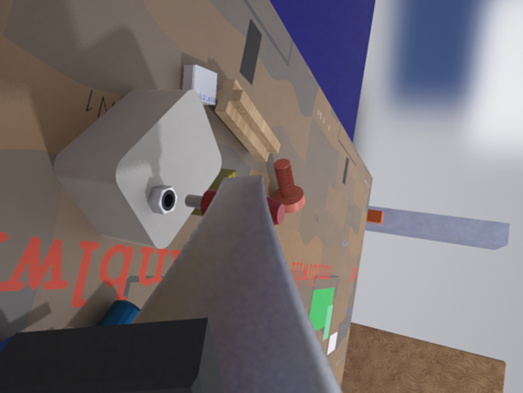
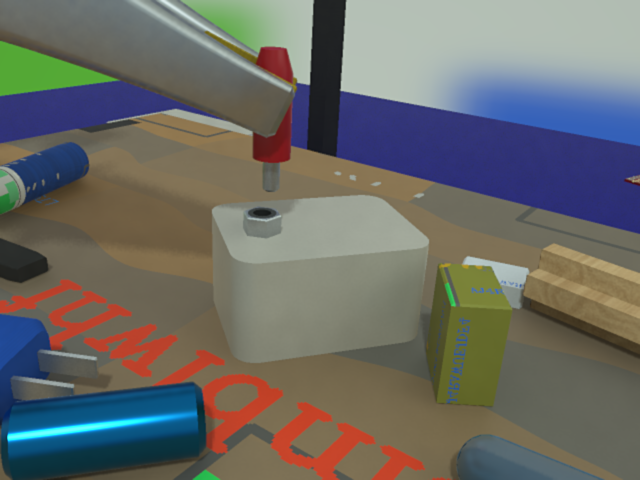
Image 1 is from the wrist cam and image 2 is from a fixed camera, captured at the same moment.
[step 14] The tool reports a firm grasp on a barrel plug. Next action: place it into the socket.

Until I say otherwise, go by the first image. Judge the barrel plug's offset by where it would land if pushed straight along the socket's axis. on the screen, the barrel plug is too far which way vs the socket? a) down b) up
b
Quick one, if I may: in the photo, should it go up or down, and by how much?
Down, 1.3 mm
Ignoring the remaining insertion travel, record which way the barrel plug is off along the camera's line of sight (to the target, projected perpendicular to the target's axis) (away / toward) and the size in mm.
Away, 2.4 mm
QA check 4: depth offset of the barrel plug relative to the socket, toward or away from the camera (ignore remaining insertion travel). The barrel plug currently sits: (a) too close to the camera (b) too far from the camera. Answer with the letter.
b
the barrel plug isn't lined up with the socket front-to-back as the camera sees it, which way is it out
back, away from the camera
